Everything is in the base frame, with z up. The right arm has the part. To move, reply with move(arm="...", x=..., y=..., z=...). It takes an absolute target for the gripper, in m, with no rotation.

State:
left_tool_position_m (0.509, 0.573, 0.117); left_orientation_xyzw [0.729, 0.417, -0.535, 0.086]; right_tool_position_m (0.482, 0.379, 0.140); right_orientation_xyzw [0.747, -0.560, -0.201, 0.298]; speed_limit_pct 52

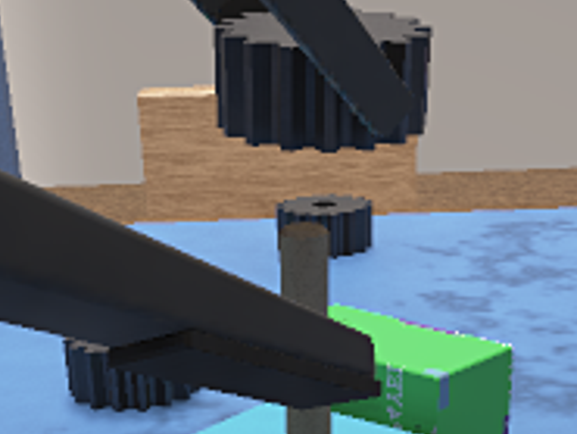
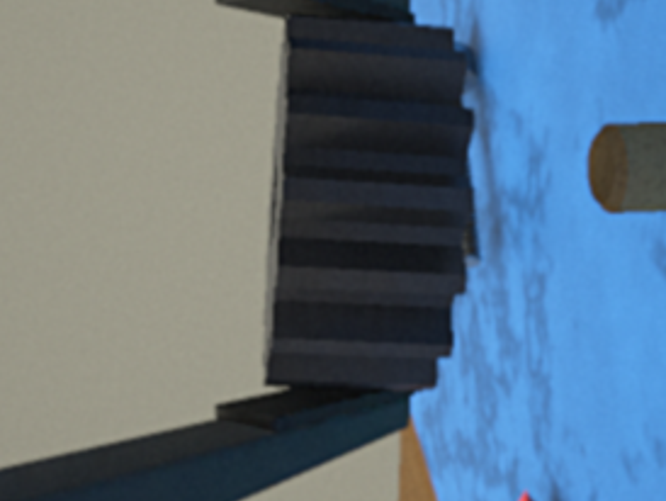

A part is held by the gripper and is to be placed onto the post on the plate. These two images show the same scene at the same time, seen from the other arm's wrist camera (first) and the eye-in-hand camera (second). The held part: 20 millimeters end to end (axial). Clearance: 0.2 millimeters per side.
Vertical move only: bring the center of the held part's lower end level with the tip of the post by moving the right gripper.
move(arm="right", x=0.482, y=0.379, z=0.120)

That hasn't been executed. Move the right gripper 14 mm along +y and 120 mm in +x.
move(arm="right", x=0.602, y=0.393, z=0.140)
